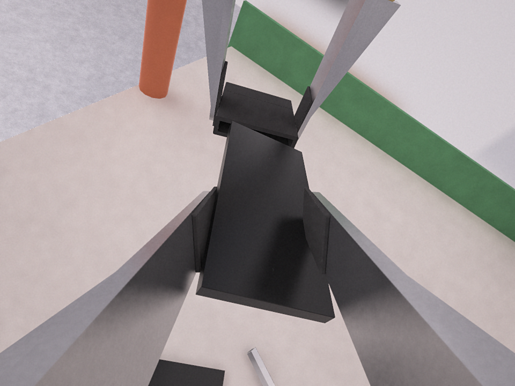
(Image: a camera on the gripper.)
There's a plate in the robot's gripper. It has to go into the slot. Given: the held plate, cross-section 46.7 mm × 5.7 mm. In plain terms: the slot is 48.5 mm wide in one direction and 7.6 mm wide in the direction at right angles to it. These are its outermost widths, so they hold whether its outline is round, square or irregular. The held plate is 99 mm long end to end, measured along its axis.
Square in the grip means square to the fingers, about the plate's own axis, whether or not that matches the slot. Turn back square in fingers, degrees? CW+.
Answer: -26°
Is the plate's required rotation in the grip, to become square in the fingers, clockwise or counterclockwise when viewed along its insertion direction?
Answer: Counterclockwise
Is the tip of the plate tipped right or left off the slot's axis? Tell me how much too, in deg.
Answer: 0 deg
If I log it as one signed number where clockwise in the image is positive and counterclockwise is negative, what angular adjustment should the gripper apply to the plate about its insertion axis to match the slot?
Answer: -10°
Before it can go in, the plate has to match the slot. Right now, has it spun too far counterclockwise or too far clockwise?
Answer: clockwise
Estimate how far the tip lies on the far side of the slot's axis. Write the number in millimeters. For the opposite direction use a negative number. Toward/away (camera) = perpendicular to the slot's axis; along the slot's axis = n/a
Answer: -3.1
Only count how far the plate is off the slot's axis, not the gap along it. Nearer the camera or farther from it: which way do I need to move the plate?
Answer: Farther from it.
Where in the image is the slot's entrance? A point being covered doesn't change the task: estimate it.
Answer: (255, 135)
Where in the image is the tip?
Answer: (266, 140)
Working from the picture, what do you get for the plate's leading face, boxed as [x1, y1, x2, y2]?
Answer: [228, 120, 301, 158]
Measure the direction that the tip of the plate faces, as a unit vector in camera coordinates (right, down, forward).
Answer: [0.02, -0.68, 0.73]
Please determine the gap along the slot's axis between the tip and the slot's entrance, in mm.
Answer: 11.1
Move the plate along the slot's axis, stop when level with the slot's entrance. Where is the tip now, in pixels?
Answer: (266, 131)
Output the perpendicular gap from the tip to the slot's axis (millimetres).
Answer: 7.2
